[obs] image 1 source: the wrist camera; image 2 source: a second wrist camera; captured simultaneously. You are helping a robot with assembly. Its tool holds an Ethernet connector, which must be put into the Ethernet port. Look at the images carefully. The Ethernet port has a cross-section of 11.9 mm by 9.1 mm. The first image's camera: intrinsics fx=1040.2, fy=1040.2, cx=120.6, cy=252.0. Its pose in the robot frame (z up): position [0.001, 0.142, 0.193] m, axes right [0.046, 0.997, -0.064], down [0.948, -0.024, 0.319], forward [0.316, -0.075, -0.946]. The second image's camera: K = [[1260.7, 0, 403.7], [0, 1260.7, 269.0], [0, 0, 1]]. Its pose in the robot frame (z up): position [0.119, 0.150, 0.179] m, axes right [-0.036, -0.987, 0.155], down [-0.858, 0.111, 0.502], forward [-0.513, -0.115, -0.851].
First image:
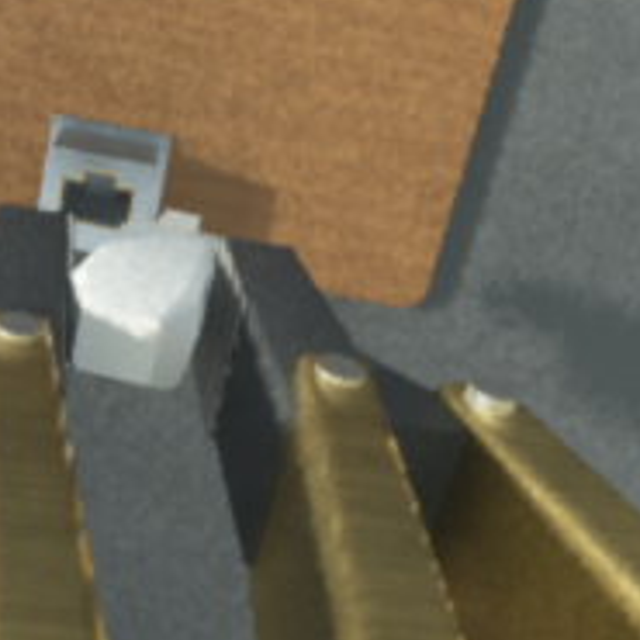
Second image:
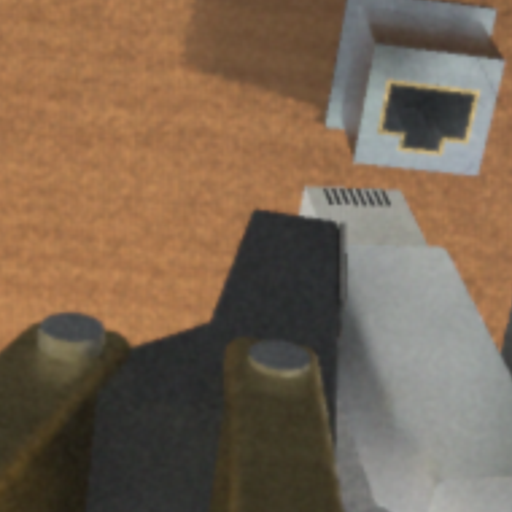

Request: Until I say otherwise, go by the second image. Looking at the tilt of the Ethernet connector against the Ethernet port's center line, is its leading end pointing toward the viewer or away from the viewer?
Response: toward
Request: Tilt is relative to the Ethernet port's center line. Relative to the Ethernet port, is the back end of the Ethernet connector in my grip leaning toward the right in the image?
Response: Yes
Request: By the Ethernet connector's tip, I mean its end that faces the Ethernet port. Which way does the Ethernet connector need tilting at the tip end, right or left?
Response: Right
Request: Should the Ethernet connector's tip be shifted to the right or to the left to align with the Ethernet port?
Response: right
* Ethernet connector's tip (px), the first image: (176, 249)
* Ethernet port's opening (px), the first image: (95, 204)
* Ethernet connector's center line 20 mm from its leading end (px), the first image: (156, 281)
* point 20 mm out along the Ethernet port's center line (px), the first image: (84, 240)
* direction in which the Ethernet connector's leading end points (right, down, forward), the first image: [0.18, -0.21, 0.96]
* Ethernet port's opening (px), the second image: (428, 112)
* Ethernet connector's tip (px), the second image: (347, 210)
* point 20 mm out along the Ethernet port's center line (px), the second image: (456, 176)
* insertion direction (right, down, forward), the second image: [-0.16, -0.50, 0.85]
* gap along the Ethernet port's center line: 25.6 mm
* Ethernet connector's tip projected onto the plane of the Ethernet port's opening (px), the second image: (325, 123)
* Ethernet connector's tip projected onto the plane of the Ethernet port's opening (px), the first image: (178, 201)
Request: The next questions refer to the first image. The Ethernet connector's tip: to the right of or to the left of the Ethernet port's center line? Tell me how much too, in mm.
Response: 13.8 mm right
